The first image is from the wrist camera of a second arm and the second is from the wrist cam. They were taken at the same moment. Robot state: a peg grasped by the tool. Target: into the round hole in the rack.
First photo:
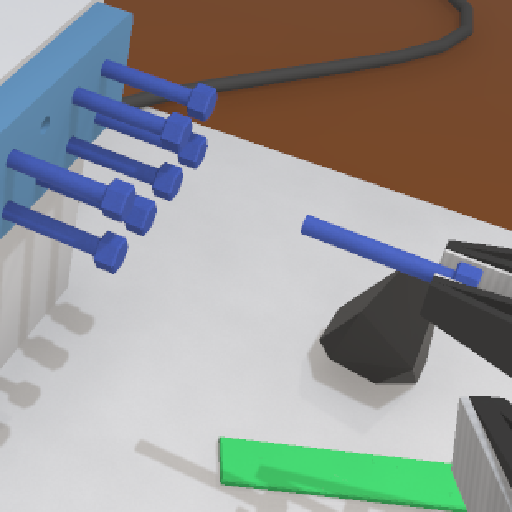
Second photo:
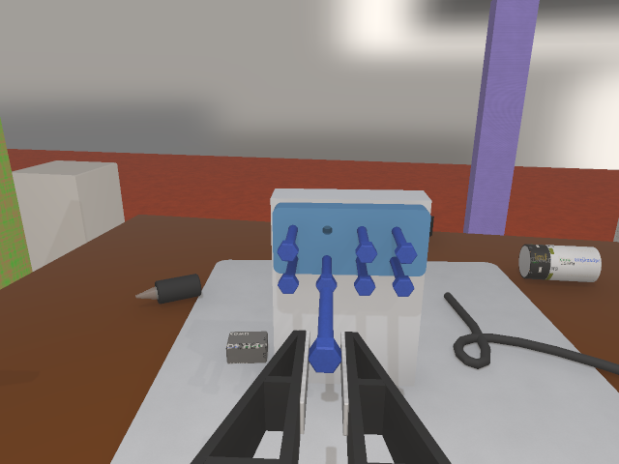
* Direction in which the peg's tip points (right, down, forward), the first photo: [-0.89, -0.33, 0.33]
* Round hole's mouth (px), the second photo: (327, 230)
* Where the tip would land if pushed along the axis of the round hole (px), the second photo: (327, 230)
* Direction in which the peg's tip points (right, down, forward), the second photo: [0.05, -0.32, 0.95]
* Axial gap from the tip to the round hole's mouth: 73.5 mm
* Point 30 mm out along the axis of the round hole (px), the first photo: (146, 163)
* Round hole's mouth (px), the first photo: (45, 125)
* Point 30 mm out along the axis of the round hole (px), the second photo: (327, 250)
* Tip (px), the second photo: (326, 293)
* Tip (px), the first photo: (304, 223)
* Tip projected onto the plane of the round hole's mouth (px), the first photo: (45, 125)
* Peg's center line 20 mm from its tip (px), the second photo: (325, 319)
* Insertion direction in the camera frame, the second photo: [0.04, -0.32, 0.95]
